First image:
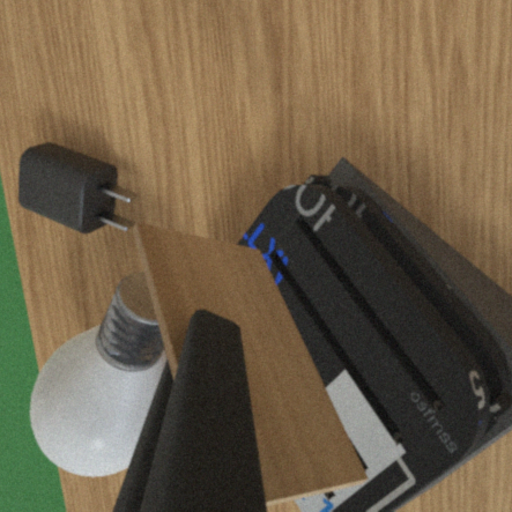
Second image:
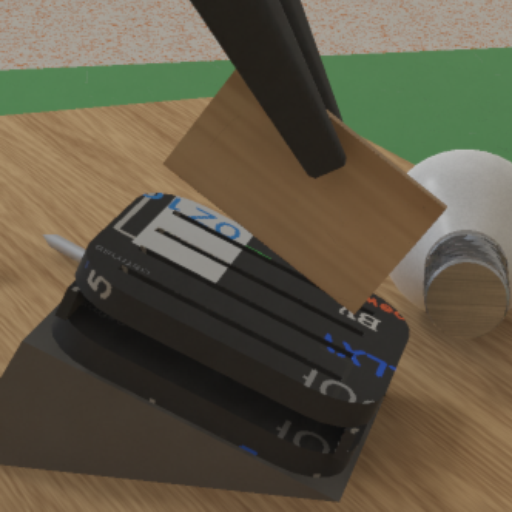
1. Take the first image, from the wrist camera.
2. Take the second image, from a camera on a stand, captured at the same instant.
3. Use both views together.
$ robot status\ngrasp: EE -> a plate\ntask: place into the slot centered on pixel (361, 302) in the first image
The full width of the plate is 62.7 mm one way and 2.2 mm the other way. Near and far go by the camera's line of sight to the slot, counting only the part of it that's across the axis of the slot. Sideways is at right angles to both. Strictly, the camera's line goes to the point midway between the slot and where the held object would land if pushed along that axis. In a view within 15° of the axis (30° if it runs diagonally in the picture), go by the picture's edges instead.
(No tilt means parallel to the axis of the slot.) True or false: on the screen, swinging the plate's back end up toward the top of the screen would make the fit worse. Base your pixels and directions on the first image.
True

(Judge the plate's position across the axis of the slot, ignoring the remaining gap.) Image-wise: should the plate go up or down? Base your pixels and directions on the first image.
Up

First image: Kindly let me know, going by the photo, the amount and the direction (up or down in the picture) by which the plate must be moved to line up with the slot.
Up, 6 mm

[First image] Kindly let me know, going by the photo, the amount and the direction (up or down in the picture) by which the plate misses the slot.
Down, 6 mm

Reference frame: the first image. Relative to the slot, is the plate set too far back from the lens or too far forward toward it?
Too far back from the lens, 6 mm.

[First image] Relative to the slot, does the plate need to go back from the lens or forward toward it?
Forward toward the lens, 6 mm.

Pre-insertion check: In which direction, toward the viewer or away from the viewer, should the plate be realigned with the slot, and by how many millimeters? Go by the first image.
Toward the viewer, 6 mm
